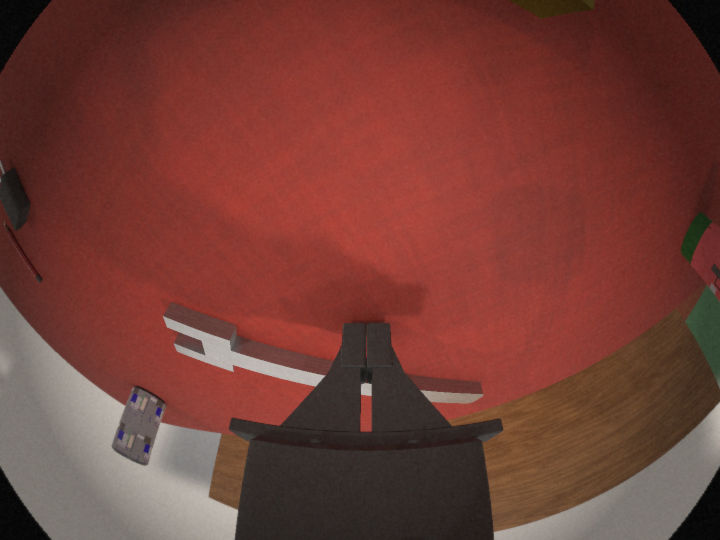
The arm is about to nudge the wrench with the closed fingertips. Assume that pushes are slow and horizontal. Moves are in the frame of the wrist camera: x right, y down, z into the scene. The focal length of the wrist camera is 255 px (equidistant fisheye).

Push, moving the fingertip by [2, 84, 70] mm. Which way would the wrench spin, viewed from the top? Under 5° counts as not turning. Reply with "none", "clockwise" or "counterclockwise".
clockwise

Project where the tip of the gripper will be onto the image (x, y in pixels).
[366, 406]

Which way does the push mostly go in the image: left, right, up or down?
down

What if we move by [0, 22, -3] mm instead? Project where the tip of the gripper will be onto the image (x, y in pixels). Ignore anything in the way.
[366, 376]
